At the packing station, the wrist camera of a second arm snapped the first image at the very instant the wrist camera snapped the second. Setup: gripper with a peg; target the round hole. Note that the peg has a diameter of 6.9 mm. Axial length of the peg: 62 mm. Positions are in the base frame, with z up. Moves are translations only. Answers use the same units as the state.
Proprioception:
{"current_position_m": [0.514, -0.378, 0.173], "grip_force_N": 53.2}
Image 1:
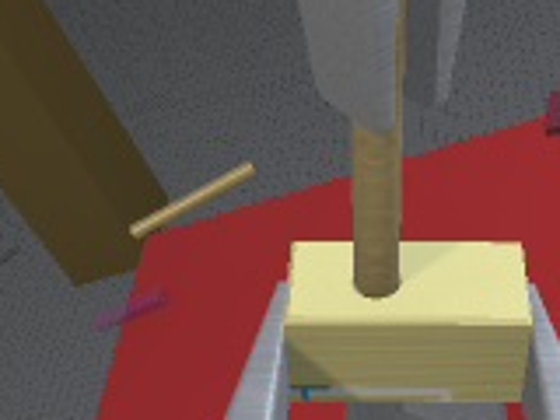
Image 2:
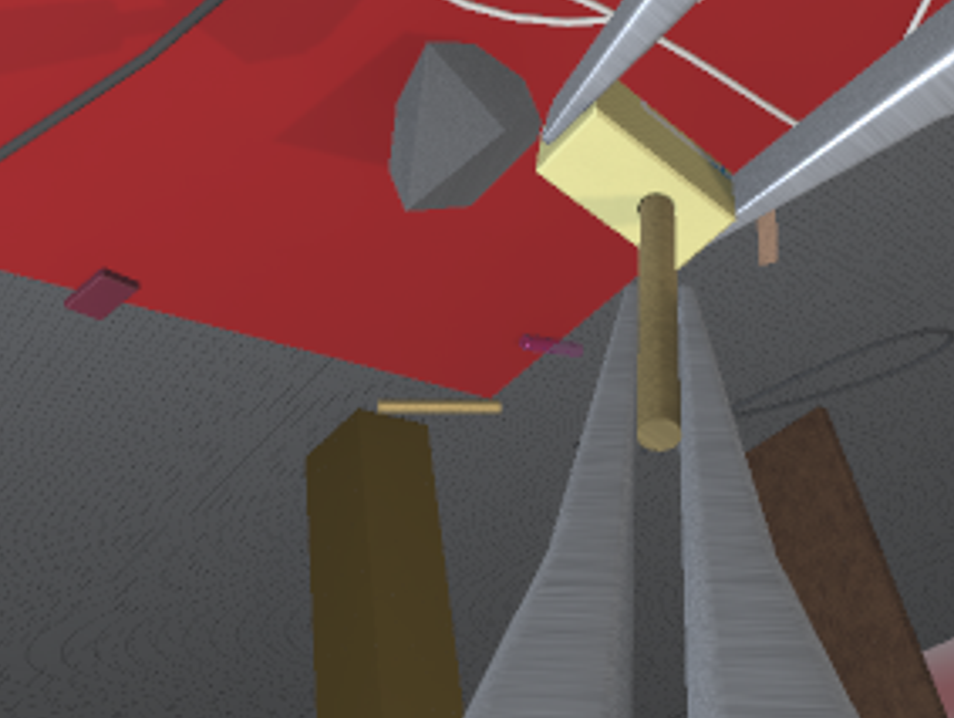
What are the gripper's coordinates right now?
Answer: [0.514, -0.378, 0.173]

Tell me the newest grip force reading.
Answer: 53.2 N
